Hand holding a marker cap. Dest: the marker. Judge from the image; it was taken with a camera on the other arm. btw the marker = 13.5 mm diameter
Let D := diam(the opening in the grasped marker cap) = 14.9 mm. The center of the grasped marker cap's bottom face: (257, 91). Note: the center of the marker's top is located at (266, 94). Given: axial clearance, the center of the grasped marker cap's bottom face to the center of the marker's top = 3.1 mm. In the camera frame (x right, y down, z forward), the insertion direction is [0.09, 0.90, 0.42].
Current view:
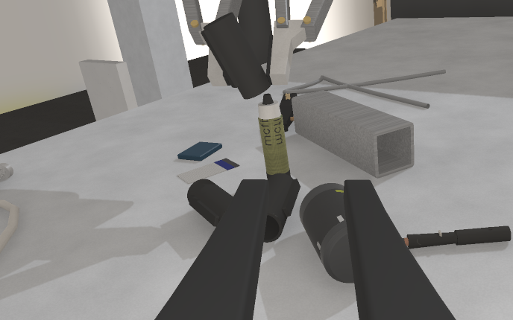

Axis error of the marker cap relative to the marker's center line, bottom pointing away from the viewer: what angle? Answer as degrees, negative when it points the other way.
1
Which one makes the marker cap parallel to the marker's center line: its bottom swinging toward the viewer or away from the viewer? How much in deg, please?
Toward, 1 deg
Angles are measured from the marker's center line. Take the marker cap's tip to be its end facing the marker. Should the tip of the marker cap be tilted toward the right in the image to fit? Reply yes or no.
no
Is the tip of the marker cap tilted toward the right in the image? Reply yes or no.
yes
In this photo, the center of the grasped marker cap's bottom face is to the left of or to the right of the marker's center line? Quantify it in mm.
Left, 5.1 mm
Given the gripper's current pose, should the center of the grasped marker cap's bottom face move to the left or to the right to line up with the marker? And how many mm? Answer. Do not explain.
Right, 5.1 mm
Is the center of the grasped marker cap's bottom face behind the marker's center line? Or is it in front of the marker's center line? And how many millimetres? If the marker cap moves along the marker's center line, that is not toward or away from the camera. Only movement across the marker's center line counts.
Hard to tell from this view: somewhere between 7.0 mm in front and 3.0 mm behind. I'd look again from closer, or from another side.
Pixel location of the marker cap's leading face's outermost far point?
(257, 87)
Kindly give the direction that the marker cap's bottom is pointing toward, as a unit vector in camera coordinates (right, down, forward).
[0.42, 0.79, 0.44]
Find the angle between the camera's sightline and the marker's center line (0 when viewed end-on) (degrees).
76 deg
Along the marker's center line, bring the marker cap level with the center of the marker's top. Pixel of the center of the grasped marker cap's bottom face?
(258, 96)
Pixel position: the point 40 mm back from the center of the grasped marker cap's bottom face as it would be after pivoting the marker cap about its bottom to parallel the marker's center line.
(246, 20)
